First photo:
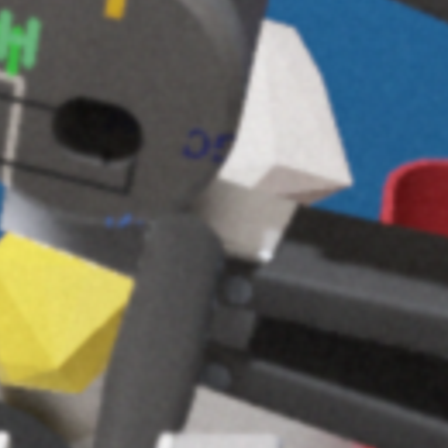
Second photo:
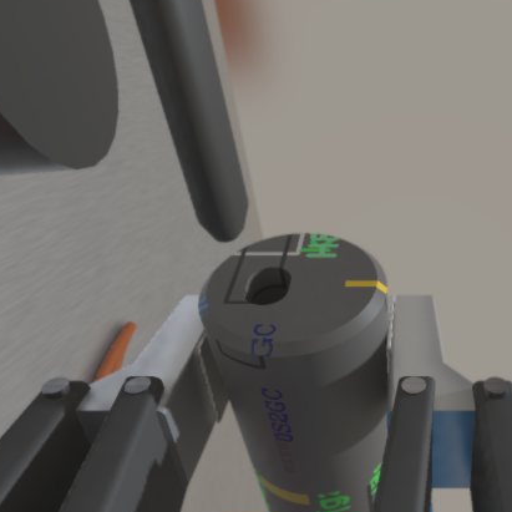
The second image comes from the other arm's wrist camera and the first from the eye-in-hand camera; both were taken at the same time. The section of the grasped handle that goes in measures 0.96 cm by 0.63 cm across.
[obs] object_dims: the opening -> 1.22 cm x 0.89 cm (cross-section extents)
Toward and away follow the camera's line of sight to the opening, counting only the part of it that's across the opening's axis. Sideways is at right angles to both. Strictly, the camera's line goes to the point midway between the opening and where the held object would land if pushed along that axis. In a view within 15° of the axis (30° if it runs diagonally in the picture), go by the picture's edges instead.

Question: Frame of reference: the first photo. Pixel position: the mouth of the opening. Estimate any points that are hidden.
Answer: (97, 132)
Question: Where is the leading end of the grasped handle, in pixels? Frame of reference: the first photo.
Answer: (189, 230)
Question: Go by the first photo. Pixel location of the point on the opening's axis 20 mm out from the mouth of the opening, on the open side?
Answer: (71, 194)
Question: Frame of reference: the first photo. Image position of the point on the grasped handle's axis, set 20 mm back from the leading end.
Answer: (170, 307)
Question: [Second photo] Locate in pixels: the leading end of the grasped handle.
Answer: (229, 232)
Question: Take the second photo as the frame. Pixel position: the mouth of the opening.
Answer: (268, 285)
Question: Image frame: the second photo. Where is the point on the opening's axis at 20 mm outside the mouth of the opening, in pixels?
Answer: (248, 201)
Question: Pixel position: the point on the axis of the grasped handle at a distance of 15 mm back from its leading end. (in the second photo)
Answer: (205, 144)
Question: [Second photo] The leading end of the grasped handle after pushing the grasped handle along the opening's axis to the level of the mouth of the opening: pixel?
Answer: (257, 336)
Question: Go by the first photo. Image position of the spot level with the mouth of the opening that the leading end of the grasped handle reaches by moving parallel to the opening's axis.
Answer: (208, 154)
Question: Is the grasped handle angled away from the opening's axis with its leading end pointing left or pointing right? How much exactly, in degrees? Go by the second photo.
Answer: 0 deg
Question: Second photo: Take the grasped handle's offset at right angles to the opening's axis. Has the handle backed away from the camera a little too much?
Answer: No
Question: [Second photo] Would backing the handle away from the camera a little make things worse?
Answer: No
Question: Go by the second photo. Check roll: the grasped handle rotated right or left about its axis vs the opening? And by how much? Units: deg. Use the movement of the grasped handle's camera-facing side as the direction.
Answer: 12 deg left
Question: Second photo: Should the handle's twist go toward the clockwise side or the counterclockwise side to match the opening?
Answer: counterclockwise
